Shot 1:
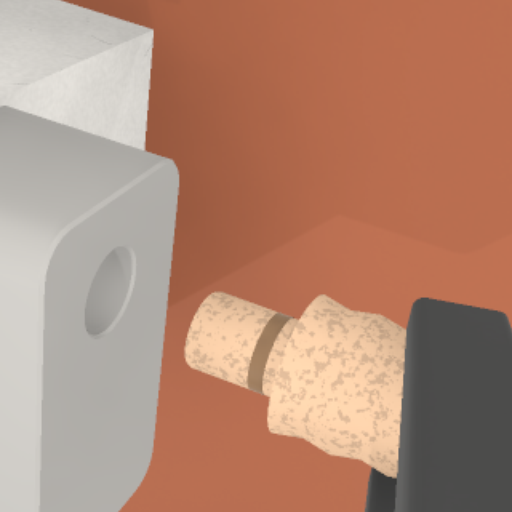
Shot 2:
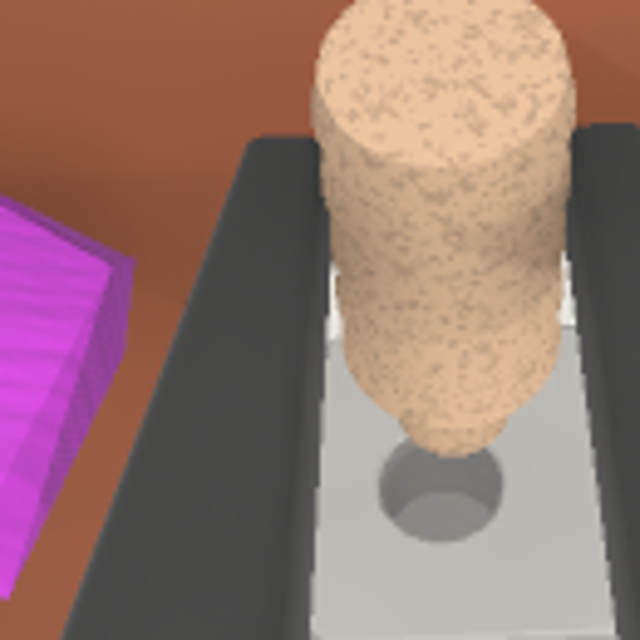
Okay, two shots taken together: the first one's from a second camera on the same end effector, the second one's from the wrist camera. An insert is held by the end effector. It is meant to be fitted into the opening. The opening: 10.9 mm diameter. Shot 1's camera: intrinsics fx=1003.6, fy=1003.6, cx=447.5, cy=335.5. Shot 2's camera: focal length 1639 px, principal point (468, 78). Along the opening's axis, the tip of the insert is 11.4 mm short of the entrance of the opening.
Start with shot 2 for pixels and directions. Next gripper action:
Swing the insert's rear end 2° away from the camera, pivoting on its leading end. Move the insert 0.0014 m left and 0.0009 m toward the camera. Then slide it straight in.
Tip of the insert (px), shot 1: (203, 328)
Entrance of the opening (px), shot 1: (111, 291)
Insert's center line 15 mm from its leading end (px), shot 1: (322, 372)
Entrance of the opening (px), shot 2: (440, 482)
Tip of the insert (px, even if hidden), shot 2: (453, 405)
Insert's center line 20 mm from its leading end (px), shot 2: (449, 275)
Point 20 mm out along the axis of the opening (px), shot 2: (434, 360)
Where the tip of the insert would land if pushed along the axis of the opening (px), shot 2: (456, 471)
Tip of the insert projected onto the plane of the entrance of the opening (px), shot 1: (114, 298)
